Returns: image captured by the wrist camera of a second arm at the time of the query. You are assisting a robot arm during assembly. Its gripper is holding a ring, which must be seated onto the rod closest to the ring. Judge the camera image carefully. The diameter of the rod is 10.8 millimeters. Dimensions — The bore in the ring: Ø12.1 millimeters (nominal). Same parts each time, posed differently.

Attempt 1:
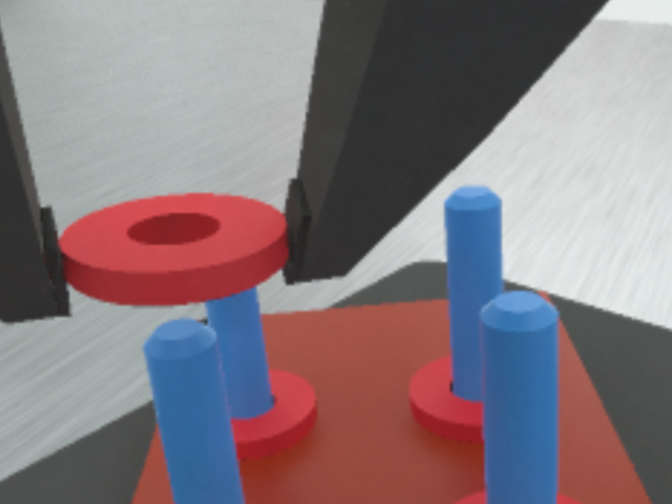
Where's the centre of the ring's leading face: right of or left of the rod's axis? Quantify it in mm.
1.7 mm right
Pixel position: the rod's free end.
(177, 329)
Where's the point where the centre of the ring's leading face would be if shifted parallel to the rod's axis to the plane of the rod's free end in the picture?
(193, 351)

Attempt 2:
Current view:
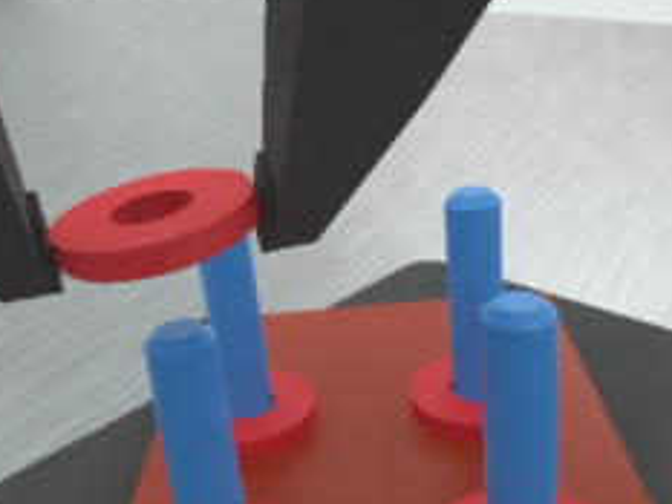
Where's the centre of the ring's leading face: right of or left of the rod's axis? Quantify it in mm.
0.1 mm left
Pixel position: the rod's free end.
(177, 329)
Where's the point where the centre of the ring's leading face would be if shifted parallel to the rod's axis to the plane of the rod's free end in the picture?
(175, 322)

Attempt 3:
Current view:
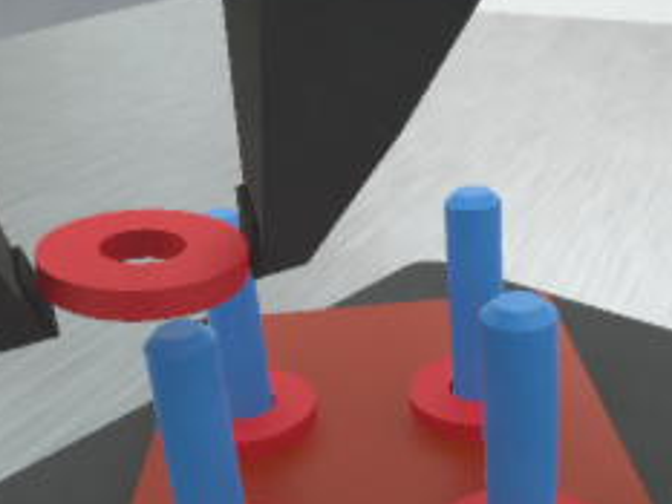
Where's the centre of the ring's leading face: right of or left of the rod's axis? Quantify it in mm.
3.2 mm left
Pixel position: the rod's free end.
(177, 329)
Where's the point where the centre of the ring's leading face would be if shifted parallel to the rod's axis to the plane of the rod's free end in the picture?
(155, 333)
